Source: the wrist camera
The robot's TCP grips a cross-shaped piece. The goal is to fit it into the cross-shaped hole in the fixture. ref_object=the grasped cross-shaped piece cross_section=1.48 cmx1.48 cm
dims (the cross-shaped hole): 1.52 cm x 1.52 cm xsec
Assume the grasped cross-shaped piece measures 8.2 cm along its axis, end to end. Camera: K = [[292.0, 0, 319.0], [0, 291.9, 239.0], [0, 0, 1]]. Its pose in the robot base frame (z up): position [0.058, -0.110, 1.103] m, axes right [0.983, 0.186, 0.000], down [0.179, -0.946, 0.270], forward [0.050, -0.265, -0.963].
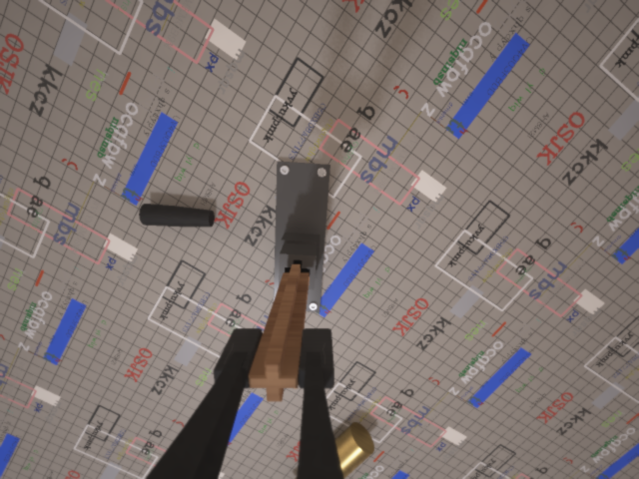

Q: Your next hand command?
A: Turn the cross-shaped piece 3.7° clockwise, as seen from its back end. Then slide it straight in.
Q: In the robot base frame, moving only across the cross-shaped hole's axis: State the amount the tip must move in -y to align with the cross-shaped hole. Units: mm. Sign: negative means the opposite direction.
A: 0
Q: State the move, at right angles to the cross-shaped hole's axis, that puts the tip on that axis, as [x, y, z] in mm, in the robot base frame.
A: [-0.1, -0.1, 0.0]
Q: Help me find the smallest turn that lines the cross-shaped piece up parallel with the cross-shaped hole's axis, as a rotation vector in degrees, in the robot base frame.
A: [0, 1, 0]
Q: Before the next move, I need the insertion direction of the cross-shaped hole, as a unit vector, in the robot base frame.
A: [0.00, 0.00, -1.00]
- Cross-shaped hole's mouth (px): (297, 272)
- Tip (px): (296, 276)
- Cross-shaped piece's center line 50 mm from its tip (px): (285, 324)
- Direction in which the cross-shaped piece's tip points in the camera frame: [0.01, -0.27, 0.96]
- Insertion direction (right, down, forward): [0.00, -0.27, 0.96]
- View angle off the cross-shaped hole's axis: 22.4°
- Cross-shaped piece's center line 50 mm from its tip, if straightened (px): (287, 323)
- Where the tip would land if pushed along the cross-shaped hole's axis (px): (297, 271)
